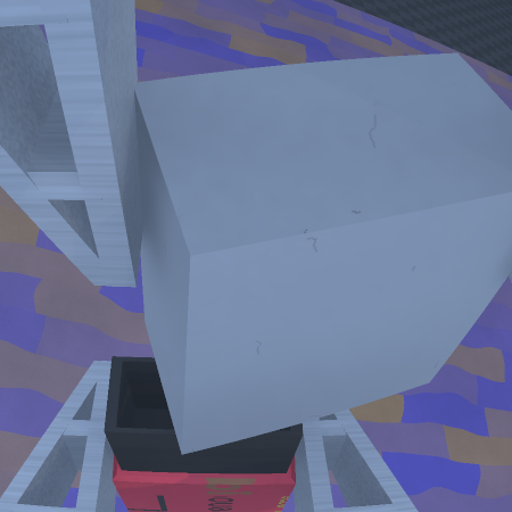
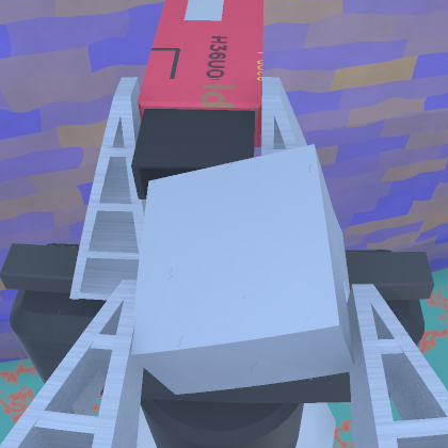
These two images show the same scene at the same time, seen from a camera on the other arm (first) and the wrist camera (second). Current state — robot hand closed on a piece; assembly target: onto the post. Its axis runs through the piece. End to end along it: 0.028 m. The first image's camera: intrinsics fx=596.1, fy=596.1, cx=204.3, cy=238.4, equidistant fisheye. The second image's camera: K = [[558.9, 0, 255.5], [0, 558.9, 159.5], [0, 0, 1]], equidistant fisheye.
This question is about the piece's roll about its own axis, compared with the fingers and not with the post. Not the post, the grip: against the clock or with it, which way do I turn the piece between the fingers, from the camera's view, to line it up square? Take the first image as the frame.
with

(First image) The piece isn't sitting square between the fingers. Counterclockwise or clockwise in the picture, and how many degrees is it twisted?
Counterclockwise, 17.1°

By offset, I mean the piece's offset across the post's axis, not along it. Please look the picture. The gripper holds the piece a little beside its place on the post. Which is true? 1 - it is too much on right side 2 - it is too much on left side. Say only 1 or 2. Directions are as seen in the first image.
1

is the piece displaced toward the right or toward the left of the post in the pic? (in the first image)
toward the right

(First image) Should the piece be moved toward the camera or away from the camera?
toward the camera

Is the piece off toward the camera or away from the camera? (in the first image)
away from the camera

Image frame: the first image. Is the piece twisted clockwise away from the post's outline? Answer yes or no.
No

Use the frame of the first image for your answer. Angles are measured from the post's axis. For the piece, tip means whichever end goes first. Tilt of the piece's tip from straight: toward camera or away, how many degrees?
Toward, 1.5°

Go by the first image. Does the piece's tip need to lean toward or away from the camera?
It needs to lean away from the camera.

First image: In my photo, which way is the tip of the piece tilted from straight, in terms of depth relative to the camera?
Toward the camera

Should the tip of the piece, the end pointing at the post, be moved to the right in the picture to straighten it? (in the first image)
Yes

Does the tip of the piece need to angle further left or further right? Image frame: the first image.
Further right
